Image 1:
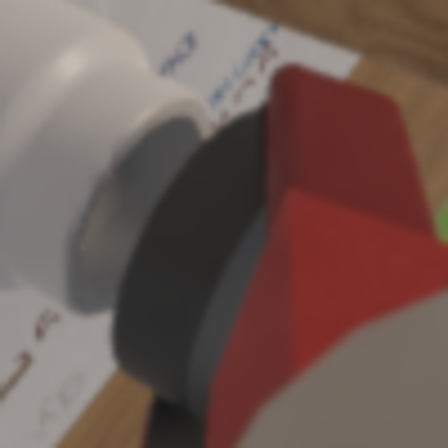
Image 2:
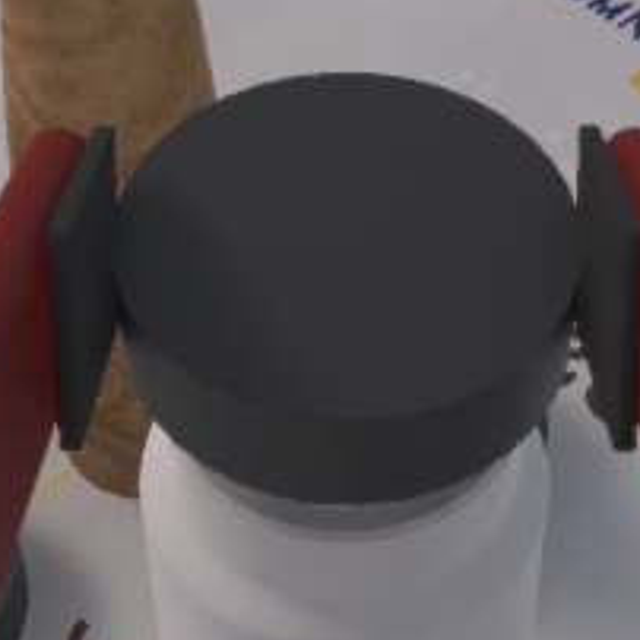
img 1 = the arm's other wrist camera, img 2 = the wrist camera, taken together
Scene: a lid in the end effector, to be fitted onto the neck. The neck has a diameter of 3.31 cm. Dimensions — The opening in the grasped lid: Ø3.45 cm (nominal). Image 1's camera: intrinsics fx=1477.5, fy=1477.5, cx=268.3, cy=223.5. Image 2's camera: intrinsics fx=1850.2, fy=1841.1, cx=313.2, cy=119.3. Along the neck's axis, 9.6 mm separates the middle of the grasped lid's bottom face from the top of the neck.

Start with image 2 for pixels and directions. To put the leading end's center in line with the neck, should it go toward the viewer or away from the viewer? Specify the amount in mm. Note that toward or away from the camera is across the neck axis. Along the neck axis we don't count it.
away, 1 mm
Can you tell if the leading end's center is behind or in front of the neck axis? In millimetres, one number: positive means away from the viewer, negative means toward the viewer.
-1
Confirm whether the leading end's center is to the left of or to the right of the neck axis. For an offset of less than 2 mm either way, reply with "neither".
neither
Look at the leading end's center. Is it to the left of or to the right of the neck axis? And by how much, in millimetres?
0 mm
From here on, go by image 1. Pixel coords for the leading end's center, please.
(200, 243)
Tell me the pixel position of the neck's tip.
(143, 208)
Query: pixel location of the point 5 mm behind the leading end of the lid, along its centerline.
(232, 260)
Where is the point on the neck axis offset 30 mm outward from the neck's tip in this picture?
(336, 314)
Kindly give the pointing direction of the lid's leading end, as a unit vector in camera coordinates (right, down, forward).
[-0.84, -0.45, 0.32]
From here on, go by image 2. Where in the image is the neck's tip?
(344, 382)
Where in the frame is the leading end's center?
(346, 319)
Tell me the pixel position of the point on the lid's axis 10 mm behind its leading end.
(346, 242)
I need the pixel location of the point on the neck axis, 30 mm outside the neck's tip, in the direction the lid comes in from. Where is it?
(343, 152)
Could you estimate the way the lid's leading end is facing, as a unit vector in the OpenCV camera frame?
[0.01, 0.72, 0.69]
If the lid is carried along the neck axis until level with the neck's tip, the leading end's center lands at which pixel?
(346, 386)
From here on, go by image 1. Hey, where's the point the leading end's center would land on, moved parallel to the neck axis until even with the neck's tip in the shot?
(141, 210)
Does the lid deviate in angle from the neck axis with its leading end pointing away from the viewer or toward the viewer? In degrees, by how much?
toward, 1°
